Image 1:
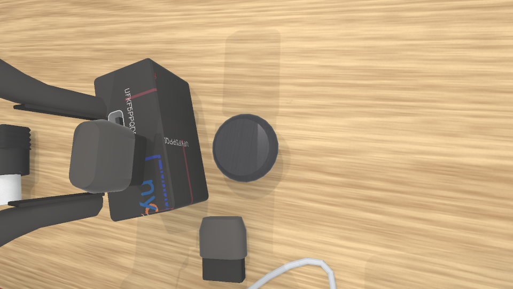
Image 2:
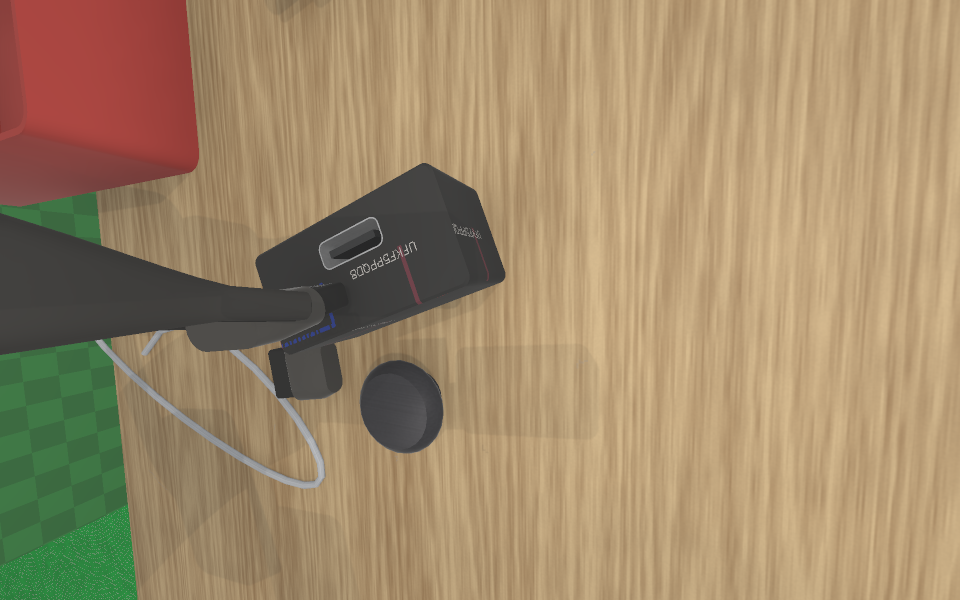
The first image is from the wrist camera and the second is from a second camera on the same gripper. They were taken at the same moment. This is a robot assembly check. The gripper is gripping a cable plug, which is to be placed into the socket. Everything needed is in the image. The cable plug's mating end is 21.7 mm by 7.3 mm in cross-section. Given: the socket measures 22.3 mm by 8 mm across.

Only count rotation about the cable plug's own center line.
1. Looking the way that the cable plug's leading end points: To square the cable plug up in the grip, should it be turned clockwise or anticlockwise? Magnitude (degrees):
0.7 degrees anticlockwise
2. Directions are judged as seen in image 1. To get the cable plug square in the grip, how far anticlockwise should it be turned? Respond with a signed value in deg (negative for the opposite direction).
+0.7
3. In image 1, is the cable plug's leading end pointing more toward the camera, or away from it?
Away
